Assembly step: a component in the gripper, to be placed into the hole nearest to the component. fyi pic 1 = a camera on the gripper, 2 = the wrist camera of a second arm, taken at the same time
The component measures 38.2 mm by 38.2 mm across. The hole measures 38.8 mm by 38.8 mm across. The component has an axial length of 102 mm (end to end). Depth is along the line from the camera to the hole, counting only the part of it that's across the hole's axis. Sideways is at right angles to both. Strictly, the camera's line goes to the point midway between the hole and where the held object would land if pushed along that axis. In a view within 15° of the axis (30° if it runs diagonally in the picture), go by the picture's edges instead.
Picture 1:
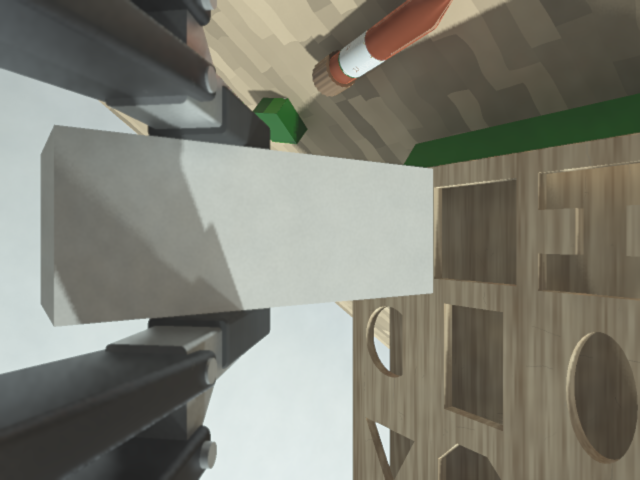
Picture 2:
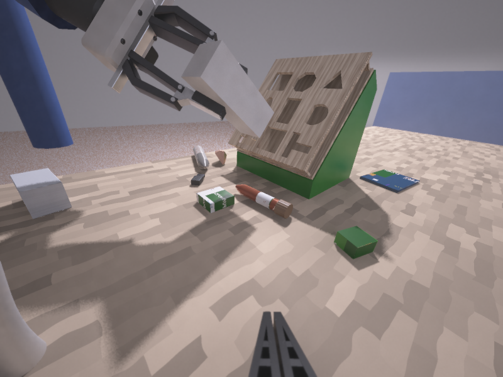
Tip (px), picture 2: [256, 123]
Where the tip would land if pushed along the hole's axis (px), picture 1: [471, 232]
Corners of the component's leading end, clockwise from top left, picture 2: [253, 109], [274, 112], [259, 138], [240, 132]
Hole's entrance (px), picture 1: [471, 232]
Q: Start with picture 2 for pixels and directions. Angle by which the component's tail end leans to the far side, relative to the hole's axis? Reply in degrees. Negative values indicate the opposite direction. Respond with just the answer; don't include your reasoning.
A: 0
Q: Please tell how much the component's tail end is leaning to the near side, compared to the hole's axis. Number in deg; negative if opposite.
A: 0
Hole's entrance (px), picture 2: [271, 139]
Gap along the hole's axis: 42 mm
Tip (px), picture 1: [390, 231]
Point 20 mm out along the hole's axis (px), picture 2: [264, 132]
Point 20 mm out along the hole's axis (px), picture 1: [436, 232]
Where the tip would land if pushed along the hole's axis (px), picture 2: [271, 139]
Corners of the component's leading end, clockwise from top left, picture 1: [356, 181], [432, 168], [432, 293], [356, 283]
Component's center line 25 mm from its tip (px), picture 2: [246, 111]
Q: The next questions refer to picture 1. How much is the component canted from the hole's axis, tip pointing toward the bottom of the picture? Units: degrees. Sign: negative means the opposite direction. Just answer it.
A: 0
